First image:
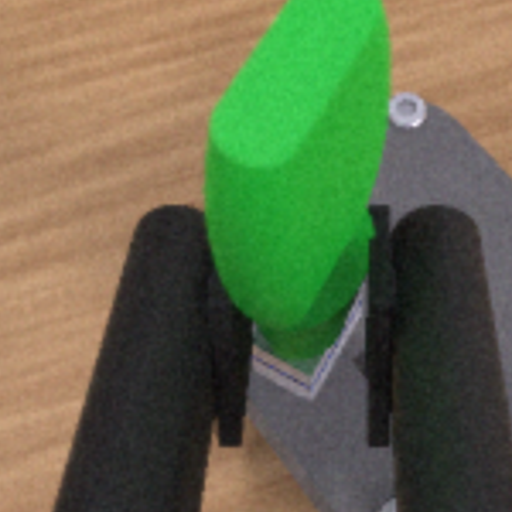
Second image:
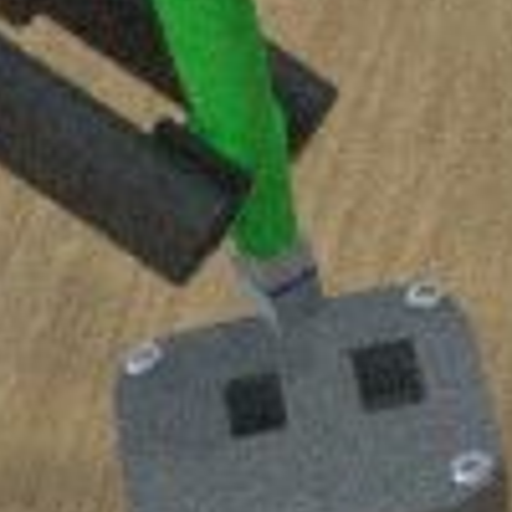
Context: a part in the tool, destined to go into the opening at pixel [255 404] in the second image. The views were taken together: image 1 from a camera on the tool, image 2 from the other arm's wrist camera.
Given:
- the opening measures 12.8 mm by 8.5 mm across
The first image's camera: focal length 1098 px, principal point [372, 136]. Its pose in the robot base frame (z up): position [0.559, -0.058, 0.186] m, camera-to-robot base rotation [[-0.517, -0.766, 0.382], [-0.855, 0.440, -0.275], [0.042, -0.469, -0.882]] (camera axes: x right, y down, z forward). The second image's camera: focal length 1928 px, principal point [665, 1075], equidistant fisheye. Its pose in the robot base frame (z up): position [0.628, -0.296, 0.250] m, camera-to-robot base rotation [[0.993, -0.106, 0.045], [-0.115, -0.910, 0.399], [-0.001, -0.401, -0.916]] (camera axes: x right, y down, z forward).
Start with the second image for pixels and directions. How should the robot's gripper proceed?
Tilt the part's back end 2° right, pivoting on its tip. Roll it 23° clockwise, as seen from its back end. Move the part 8 mm left and 11 mm closer to the camera. Then slide it straight in.
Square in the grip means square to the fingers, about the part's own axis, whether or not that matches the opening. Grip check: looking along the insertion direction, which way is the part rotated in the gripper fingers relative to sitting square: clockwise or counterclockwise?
Clockwise
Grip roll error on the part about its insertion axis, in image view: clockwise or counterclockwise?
clockwise
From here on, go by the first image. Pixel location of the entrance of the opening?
[407, 355]
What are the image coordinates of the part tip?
[308, 344]
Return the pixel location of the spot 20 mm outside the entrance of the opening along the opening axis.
[419, 306]
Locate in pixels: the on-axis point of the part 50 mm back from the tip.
[303, 196]
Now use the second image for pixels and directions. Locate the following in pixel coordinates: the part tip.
[284, 303]
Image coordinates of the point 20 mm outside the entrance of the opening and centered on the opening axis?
[232, 309]
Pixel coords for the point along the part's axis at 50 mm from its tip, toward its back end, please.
[212, 37]
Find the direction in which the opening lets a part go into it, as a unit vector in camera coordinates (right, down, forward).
[0.00, 0.40, 0.92]
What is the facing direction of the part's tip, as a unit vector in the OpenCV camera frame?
[0.05, 0.42, 0.91]
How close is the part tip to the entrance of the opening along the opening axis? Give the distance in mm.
9 mm
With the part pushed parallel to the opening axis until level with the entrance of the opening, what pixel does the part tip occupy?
[292, 344]
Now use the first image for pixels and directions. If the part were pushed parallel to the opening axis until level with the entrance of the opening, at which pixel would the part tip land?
[308, 364]
